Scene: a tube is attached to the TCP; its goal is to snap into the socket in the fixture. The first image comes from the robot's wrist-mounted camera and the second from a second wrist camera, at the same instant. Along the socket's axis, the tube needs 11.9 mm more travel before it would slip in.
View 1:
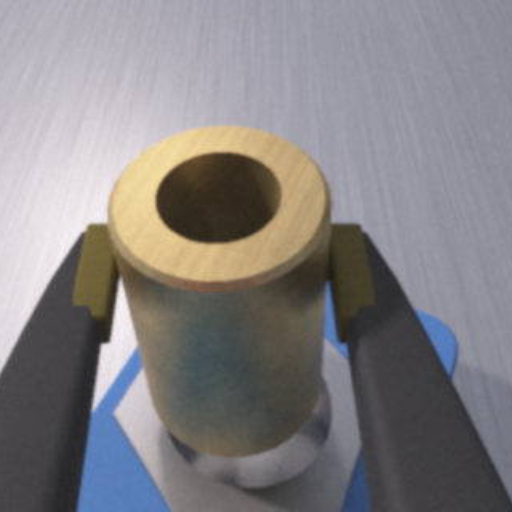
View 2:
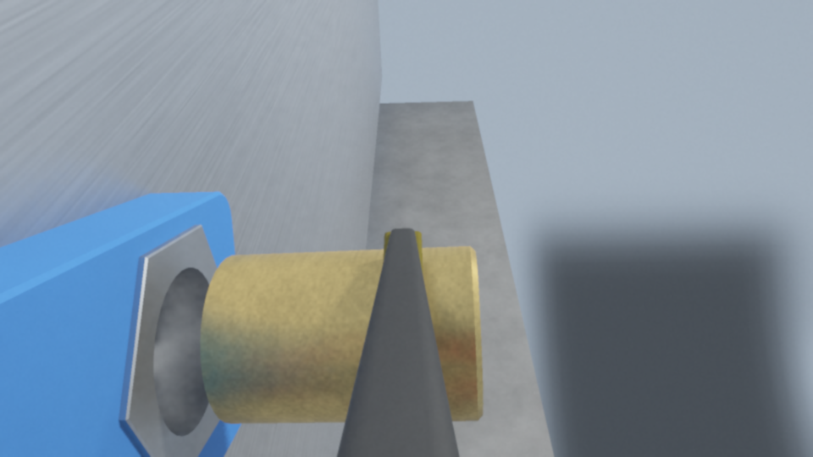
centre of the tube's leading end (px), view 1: [234, 371]
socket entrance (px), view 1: [247, 402]
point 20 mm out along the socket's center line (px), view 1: [249, 353]
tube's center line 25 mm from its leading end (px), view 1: [228, 306]
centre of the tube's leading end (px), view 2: [236, 337]
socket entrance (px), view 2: [190, 349]
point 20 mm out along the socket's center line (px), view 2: [271, 347]
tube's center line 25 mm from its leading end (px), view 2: [338, 334]
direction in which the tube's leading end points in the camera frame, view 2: [-0.99, 0.04, 0.09]
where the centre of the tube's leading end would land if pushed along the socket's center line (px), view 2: [188, 338]
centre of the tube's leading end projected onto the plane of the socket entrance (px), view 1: [234, 399]
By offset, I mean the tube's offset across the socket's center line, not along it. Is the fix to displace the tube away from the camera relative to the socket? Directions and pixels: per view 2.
Yes
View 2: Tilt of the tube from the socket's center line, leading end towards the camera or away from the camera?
away
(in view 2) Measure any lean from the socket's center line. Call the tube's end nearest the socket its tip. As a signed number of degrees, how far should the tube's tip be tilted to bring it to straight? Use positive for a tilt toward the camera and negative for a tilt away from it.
+4°
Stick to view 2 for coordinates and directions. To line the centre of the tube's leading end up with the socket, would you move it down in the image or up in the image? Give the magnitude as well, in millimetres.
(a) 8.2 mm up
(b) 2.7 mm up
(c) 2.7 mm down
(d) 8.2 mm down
c
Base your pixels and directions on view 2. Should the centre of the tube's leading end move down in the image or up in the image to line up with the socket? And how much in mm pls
2.7 mm down
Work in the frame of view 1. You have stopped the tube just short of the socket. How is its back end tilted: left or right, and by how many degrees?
Left, 3°
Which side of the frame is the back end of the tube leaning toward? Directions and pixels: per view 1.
Left
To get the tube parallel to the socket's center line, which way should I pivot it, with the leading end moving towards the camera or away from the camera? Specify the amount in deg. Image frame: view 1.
3° towards
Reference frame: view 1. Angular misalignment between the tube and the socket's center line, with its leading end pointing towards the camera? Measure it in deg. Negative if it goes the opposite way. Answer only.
-3
